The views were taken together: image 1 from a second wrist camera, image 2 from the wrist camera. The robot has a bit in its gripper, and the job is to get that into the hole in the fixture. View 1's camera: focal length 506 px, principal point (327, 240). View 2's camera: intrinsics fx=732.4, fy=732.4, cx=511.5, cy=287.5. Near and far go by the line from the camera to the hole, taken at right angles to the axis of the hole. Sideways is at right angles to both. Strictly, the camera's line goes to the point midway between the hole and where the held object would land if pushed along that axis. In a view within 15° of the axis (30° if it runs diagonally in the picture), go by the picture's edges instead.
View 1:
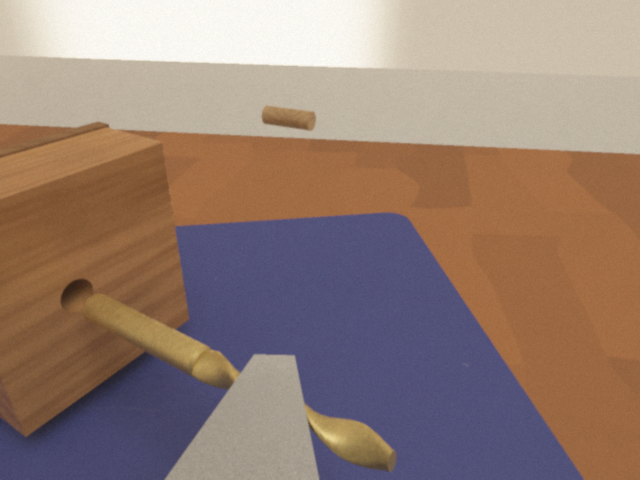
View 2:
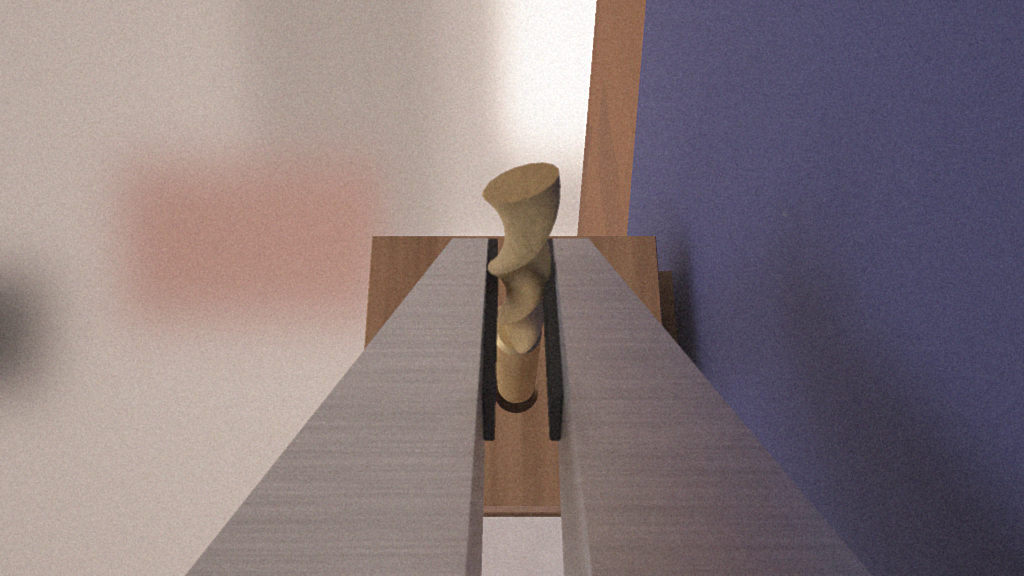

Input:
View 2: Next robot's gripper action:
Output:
It's lined up and straight, so slide it straight in.
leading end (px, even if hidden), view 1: (93, 306)
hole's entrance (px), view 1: (77, 295)
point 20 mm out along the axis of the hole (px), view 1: (114, 315)
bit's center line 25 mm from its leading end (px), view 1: (144, 332)
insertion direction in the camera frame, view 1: [-0.85, -0.27, 0.46]
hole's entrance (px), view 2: (516, 390)
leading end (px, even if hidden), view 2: (516, 385)
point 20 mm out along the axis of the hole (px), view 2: (516, 374)
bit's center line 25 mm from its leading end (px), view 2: (516, 362)
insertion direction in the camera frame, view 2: [0.00, 0.34, 0.94]
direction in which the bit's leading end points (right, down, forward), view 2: [0.00, 0.34, 0.94]
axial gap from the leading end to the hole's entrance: 10.1 mm
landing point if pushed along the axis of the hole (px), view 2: (516, 393)
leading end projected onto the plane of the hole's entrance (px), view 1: (75, 296)

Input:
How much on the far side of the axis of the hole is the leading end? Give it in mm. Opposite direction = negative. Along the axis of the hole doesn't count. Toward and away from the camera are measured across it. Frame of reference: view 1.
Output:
-0.4

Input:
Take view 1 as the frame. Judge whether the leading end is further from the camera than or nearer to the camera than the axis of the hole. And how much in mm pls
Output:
nearer, 0.4 mm
